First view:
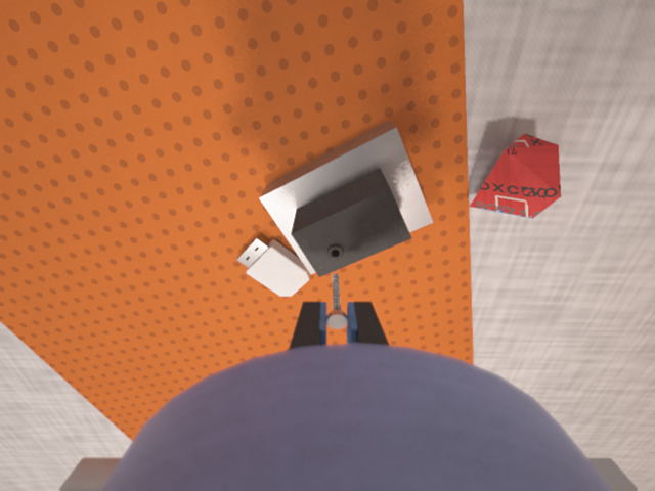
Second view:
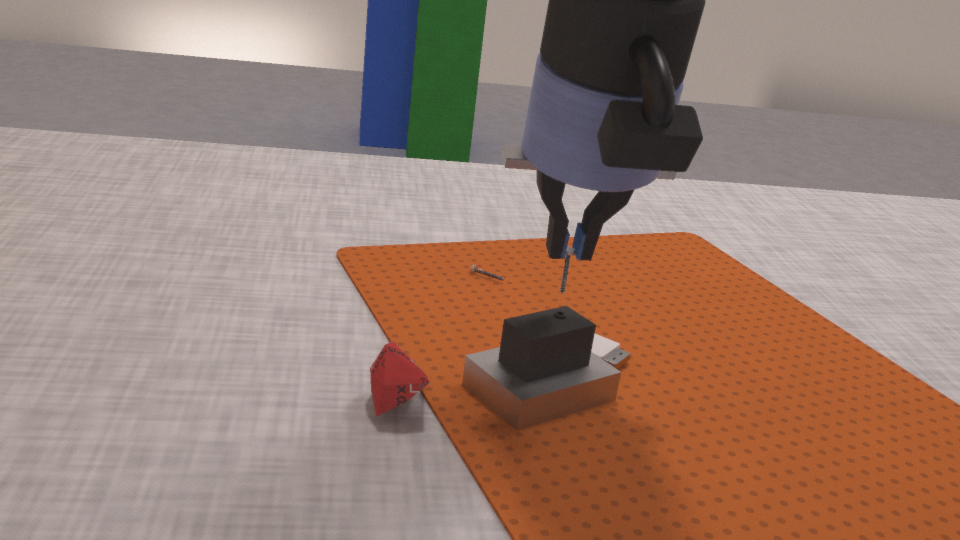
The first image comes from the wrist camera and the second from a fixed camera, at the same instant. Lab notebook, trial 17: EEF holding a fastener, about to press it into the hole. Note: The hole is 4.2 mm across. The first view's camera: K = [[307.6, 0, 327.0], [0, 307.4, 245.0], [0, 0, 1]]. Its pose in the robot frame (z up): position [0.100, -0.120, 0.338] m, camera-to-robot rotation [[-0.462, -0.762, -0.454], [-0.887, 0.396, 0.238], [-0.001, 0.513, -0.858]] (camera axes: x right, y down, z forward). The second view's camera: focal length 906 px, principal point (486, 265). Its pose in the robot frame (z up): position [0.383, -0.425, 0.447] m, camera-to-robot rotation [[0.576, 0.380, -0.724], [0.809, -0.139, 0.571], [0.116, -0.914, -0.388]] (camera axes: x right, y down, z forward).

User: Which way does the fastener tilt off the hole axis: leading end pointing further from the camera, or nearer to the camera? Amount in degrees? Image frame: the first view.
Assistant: 0°
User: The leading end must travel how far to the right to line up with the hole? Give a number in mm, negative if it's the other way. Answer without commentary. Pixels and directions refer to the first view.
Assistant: 0.3
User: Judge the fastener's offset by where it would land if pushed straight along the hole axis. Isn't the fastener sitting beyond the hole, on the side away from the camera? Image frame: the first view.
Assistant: Yes
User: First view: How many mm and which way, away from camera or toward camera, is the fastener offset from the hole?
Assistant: 3.6 mm away from the camera.
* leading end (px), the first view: (335, 275)
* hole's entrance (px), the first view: (335, 253)
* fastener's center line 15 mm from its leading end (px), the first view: (336, 299)
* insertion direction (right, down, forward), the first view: [0.00, -0.51, 0.86]
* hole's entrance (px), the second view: (560, 313)
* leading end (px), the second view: (562, 291)
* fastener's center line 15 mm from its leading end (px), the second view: (566, 268)
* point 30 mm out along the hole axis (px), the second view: (567, 266)
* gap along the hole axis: 12.4 mm
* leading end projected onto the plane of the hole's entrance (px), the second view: (559, 310)
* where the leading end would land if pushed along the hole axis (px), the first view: (335, 259)
